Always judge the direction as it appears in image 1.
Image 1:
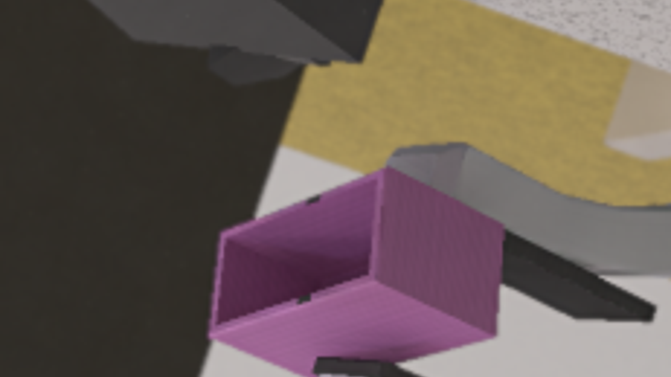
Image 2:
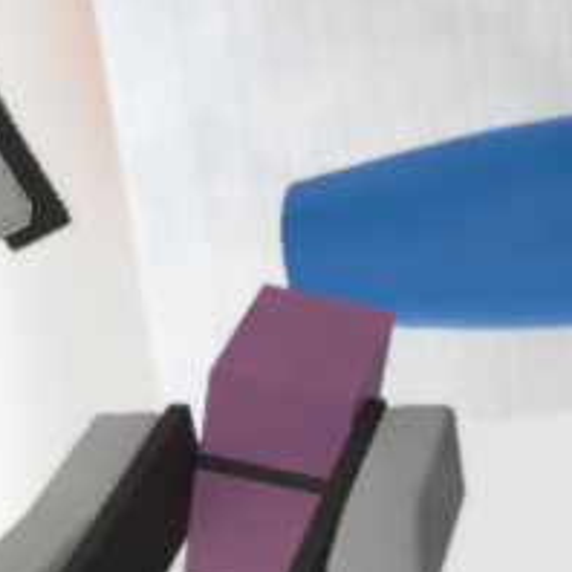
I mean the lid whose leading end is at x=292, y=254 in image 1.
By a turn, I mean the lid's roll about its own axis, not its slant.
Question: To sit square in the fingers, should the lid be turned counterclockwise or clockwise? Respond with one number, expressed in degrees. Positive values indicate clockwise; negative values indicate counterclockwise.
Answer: 17
